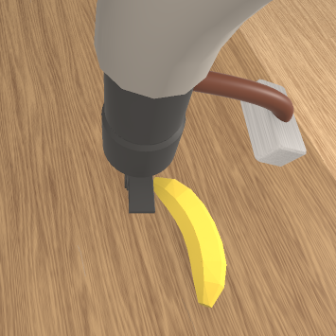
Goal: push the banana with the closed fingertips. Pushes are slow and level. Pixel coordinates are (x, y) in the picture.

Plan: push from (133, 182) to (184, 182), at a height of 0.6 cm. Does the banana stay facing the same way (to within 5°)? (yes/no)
no
